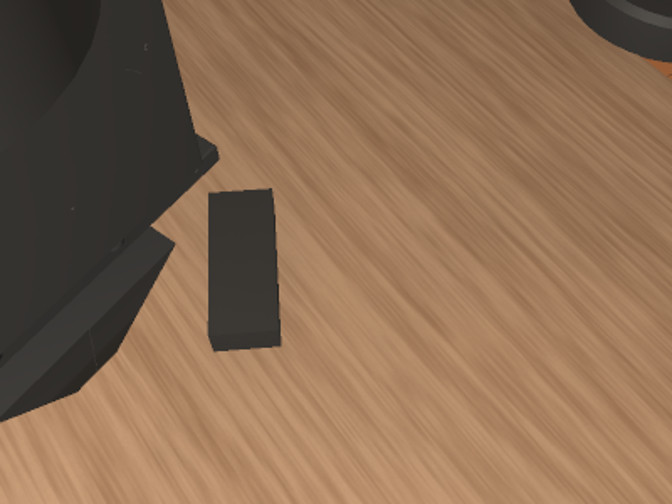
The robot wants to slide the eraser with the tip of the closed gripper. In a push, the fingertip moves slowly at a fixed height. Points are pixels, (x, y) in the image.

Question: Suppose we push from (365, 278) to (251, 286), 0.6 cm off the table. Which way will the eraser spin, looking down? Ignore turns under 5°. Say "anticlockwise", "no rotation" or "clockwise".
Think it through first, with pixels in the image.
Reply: In the image, it goes mostly left.
The center of mass is at (243, 267).
The push's line passes below the center of mass.
Pushing left, below the center of mass, turns it clockwise.
Answer: clockwise
